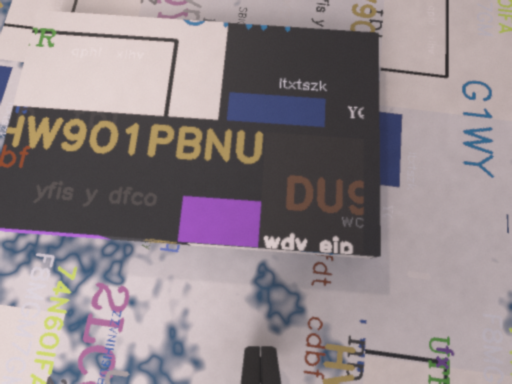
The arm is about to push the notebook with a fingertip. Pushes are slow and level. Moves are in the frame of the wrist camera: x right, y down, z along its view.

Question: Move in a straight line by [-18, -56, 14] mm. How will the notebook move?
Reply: It slides along with almost no turn.

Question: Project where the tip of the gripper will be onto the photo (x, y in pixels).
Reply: [211, 183]

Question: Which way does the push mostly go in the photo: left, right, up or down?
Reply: up

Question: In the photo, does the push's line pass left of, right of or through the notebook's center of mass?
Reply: Through it
